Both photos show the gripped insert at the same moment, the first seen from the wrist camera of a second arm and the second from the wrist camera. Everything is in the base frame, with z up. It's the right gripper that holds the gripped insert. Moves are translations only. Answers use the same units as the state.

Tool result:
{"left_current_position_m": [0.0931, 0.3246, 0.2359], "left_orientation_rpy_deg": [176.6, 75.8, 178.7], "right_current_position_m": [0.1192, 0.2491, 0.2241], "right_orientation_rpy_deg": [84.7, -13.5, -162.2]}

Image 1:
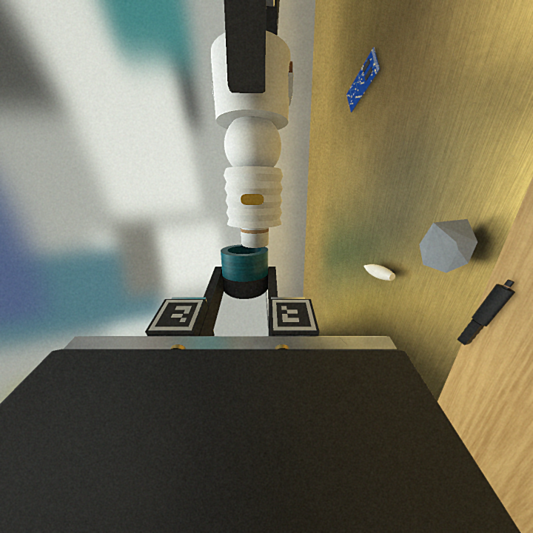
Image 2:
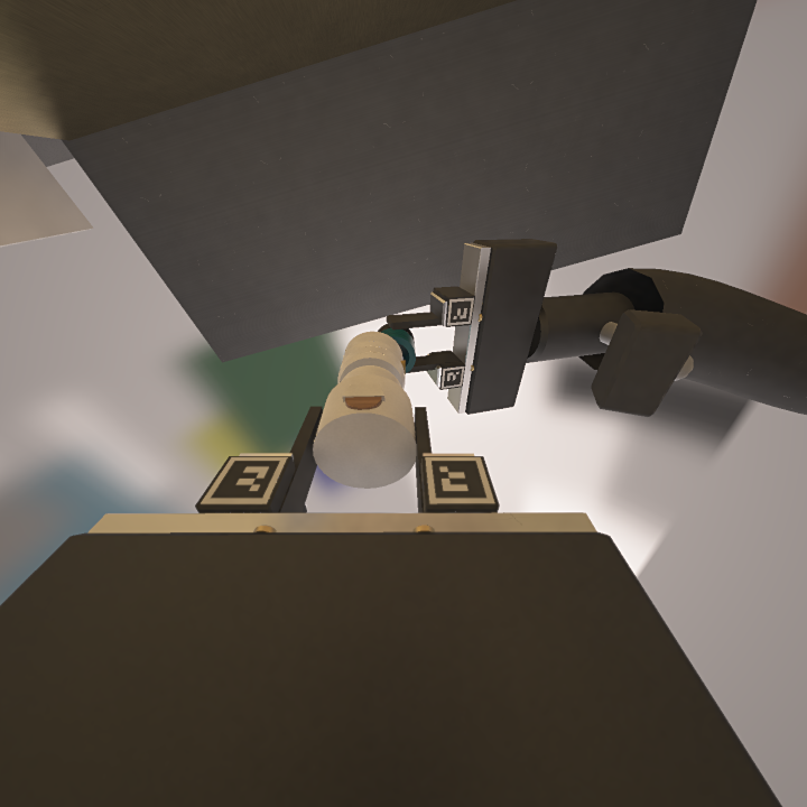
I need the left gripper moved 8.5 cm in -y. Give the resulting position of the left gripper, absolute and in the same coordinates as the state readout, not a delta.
[0.0931, 0.2396, 0.2359]

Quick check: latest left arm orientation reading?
[176.6, 75.8, 178.7]
